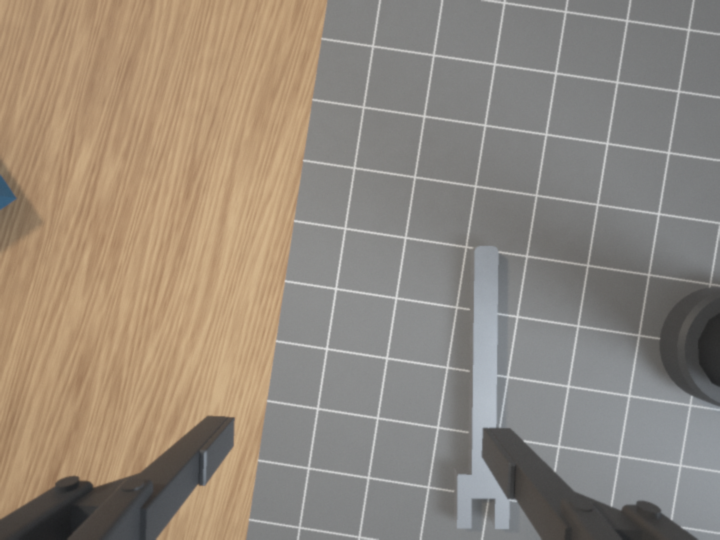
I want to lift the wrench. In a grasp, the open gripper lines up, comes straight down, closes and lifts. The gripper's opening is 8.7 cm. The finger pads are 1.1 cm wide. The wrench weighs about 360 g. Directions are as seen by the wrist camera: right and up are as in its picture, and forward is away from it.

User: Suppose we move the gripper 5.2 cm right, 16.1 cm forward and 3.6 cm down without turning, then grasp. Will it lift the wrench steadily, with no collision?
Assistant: No.

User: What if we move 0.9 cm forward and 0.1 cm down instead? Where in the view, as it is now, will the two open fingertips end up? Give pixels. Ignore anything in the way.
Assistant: [242, 423] and [474, 433]

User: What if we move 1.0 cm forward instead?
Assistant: [243, 420] and [473, 429]
